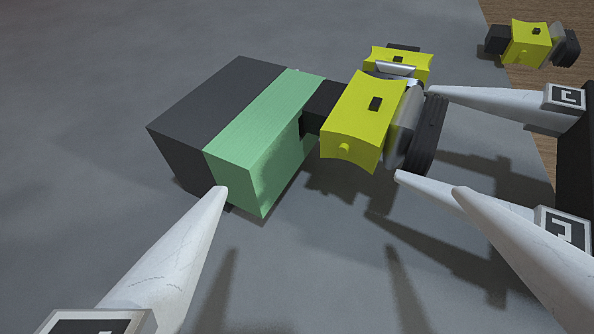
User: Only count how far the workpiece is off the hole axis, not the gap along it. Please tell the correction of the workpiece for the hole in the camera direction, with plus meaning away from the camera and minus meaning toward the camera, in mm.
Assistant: +4.1 mm

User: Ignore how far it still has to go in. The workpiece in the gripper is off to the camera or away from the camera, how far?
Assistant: To the camera, 4.1 mm.

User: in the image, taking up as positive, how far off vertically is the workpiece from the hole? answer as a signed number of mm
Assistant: +6.6 mm

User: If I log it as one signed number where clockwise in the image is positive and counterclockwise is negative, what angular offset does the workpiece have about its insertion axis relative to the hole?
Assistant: -3.4°
